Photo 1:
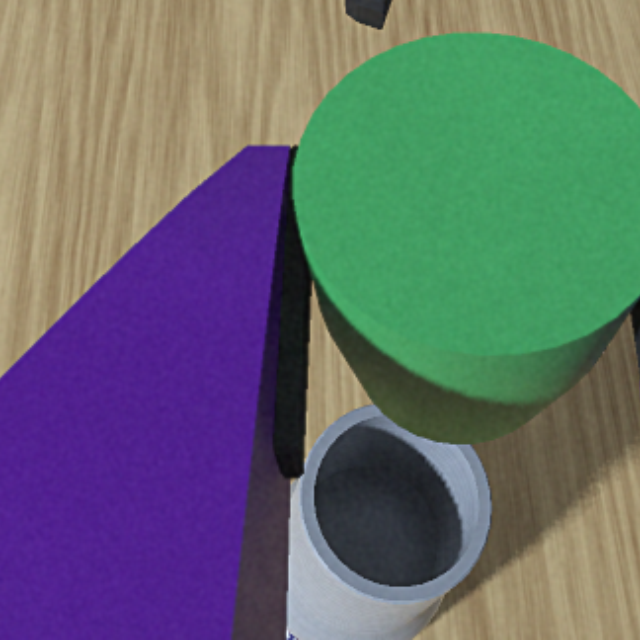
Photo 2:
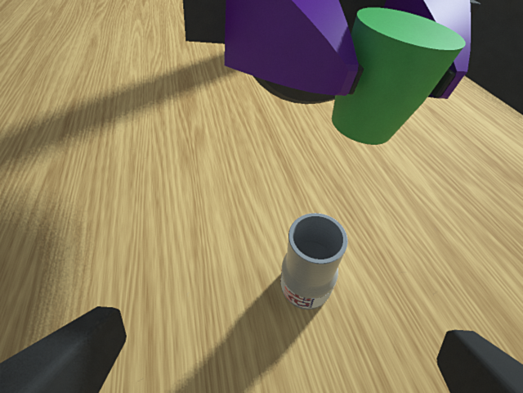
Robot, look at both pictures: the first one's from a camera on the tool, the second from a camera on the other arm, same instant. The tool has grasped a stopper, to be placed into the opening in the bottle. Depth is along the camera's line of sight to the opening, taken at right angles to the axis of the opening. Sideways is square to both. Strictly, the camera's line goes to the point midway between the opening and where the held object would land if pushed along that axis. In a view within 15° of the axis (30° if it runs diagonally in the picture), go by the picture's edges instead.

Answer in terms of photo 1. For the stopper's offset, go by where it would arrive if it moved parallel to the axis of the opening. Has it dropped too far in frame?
Yes
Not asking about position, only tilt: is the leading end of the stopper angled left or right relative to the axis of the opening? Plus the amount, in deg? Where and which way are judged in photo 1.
10 degrees right
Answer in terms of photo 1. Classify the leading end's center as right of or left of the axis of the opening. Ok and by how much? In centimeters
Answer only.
0.7 cm left
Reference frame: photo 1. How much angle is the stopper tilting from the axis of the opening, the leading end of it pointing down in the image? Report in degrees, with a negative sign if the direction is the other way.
0
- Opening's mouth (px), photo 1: (397, 497)
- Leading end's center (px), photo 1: (456, 340)
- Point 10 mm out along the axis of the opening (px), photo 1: (409, 480)
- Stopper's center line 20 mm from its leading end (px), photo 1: (471, 249)
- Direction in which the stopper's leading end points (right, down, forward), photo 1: [0.00, 0.55, 0.84]
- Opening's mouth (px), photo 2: (317, 236)
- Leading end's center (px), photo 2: (361, 125)
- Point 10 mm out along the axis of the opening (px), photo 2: (320, 227)
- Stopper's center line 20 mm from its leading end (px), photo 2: (388, 69)
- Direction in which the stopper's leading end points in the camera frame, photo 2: [-0.14, 0.63, 0.76]
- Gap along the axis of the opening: 7.2 cm
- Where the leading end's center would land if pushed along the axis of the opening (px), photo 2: (328, 230)
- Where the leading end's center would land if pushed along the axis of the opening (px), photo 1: (353, 511)
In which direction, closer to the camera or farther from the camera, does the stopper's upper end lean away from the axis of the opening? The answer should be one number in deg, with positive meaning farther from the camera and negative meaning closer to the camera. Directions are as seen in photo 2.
5
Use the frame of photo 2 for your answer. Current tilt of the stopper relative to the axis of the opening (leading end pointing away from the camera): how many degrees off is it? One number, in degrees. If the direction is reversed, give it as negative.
-5
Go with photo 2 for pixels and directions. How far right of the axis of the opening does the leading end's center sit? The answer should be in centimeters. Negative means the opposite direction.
0.5
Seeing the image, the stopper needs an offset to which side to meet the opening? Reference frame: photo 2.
The left
